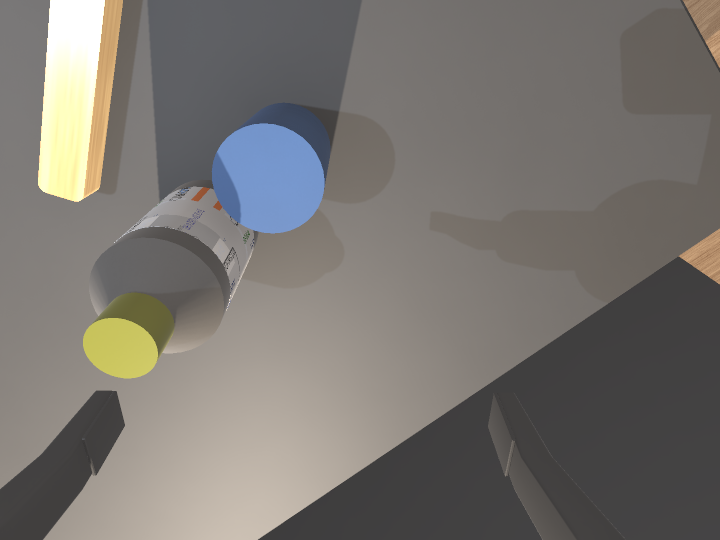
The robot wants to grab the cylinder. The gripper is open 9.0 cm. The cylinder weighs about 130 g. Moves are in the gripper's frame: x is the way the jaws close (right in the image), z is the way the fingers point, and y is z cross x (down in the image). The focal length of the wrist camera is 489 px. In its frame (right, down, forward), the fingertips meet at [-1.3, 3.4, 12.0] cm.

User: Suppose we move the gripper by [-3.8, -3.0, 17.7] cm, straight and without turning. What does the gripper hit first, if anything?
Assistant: Nothing

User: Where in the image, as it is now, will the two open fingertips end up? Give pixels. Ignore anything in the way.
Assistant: [177, 137] and [344, 139]

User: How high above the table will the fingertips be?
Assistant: 1.7 cm

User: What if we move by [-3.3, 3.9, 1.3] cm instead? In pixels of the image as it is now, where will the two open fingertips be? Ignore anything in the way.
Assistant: [54, 479] and [355, 479]

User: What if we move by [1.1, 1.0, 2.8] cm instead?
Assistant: [204, 369] and [500, 371]

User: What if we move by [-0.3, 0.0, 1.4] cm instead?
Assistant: [133, 372] and [468, 374]
